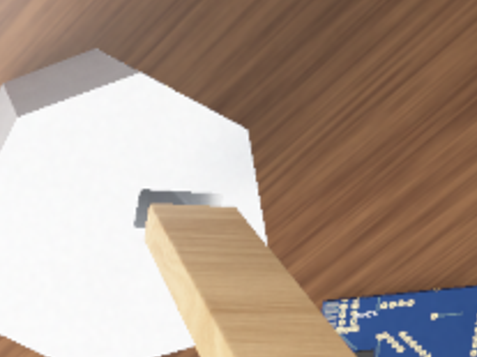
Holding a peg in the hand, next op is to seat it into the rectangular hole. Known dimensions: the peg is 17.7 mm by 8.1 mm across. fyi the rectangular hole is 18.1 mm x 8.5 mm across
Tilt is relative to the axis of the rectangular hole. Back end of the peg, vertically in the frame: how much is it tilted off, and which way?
5°, down
